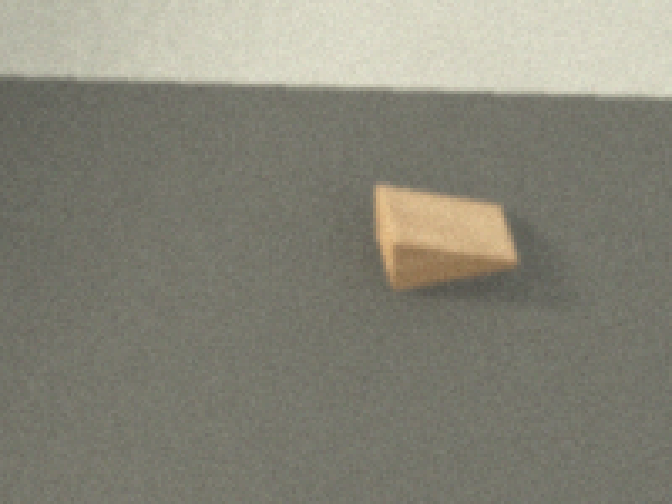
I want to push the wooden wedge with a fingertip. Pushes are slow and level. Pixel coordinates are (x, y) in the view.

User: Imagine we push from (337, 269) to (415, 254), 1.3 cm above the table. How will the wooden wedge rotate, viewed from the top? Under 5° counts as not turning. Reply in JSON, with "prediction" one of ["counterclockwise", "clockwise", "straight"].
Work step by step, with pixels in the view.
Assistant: In the view, it goes mostly right.
The center of mass is at (431, 237). Projected to the push's height, it's at (431, 230).
The push's line passes below the center of mass.
Pushing right, below the center of mass, turns it counterclockwise.
Answer: {"prediction": "counterclockwise"}
